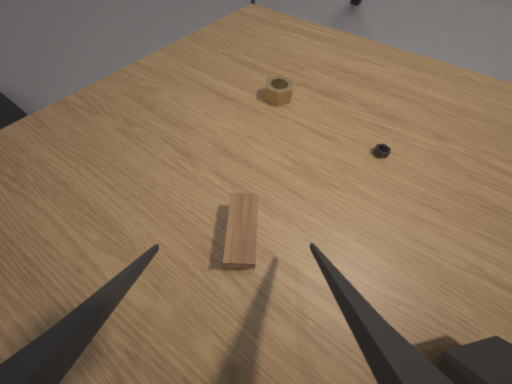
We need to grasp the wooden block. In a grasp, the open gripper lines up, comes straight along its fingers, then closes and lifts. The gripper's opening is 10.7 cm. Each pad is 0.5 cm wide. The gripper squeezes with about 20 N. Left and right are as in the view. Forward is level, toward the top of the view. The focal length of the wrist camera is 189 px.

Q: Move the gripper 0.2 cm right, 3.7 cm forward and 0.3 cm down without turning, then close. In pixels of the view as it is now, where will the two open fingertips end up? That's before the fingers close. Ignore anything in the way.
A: [174, 201] and [304, 201]

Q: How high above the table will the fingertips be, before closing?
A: 3.5 cm

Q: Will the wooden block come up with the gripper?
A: No

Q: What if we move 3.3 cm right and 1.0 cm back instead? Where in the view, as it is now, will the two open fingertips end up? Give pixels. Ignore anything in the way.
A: [204, 261] and [359, 259]

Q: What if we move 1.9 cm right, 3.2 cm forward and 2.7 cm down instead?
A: [201, 218] and [317, 218]

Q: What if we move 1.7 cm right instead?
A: [182, 246] and [332, 245]
